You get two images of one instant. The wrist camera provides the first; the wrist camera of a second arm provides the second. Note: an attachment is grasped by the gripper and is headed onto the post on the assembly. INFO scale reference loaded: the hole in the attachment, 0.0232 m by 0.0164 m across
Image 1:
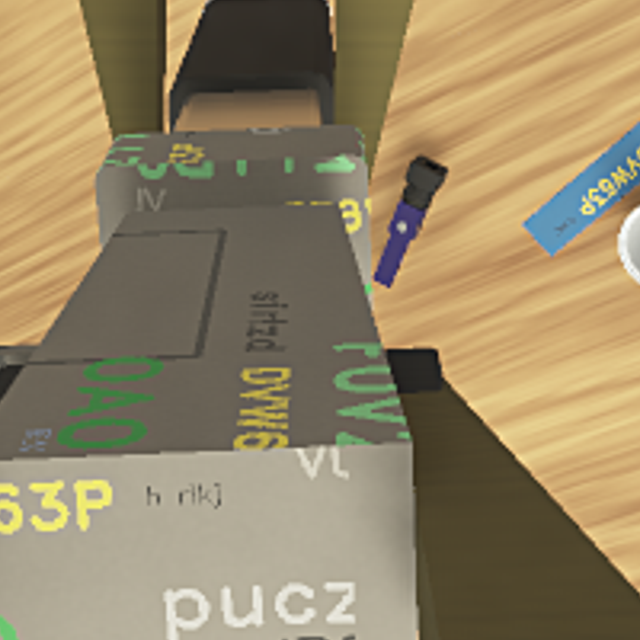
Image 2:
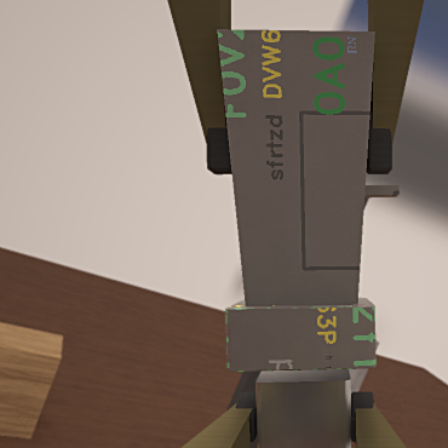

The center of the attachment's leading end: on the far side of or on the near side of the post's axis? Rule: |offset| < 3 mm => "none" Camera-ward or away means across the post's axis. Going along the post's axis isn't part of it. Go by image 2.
none

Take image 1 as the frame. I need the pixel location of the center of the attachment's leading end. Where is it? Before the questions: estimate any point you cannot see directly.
[242, 223]

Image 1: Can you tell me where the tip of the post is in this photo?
[243, 213]

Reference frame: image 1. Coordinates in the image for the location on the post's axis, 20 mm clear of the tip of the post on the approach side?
[235, 268]

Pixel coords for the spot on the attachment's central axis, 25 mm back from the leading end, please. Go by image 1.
[231, 298]

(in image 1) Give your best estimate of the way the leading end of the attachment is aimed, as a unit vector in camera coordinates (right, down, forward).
[-0.01, -0.23, 0.97]

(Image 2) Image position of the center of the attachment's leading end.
[304, 358]

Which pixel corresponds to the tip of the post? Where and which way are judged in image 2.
[304, 373]

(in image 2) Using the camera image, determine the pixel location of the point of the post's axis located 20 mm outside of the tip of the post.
[303, 295]

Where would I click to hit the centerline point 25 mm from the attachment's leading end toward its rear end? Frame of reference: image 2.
[302, 260]

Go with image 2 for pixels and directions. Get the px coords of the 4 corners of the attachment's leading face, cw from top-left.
[245, 349], [366, 346], [376, 368], [225, 372]

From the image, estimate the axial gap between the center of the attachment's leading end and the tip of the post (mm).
4

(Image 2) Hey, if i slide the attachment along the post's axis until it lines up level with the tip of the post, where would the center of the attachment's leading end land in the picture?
[304, 373]

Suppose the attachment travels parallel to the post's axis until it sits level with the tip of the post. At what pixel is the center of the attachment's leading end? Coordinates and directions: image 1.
[243, 213]
